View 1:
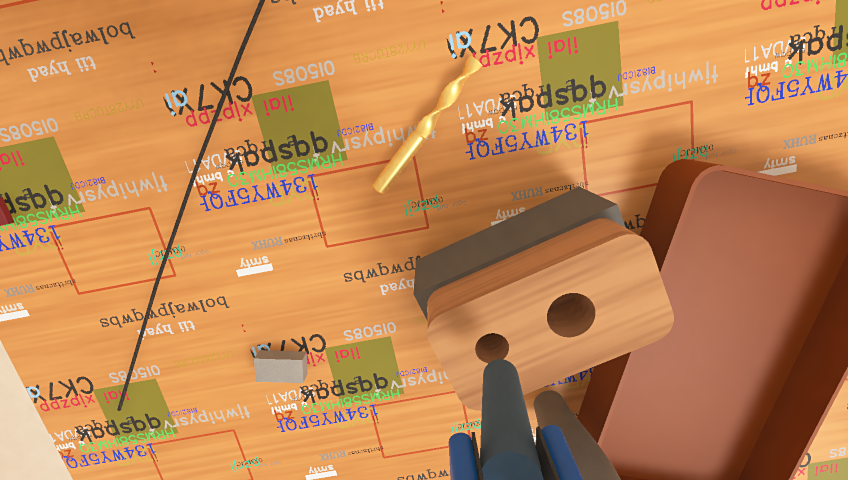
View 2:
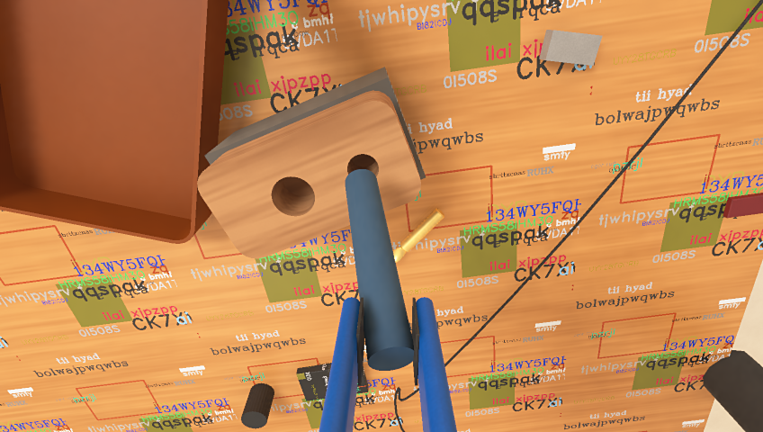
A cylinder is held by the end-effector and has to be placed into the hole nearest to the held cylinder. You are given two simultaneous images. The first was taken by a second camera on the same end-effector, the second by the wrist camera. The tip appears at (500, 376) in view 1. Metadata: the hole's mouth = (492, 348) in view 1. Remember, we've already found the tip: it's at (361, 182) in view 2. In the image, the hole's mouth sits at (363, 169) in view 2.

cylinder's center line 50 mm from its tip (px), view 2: (377, 277)
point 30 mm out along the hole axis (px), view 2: (361, 194)
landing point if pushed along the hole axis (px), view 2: (362, 167)
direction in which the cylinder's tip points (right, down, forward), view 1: [0.13, 0.02, 0.99]
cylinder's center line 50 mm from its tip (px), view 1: (505, 429)

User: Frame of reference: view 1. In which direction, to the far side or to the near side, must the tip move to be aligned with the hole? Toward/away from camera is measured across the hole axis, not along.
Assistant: near side

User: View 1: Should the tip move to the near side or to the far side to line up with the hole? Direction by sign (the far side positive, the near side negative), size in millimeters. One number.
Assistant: -1.2
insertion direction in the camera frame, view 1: [-0.01, -0.28, 0.96]
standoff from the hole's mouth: 19.3 mm

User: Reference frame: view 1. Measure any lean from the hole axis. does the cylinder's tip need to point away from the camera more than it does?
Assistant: no

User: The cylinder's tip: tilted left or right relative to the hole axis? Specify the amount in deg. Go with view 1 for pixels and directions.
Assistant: right, 3°

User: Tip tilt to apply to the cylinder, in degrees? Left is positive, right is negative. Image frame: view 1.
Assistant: +3°
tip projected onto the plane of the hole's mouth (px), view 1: (493, 350)

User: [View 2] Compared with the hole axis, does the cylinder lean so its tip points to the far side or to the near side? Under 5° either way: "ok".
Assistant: near side

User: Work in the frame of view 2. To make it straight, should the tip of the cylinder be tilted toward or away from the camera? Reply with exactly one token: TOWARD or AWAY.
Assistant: AWAY
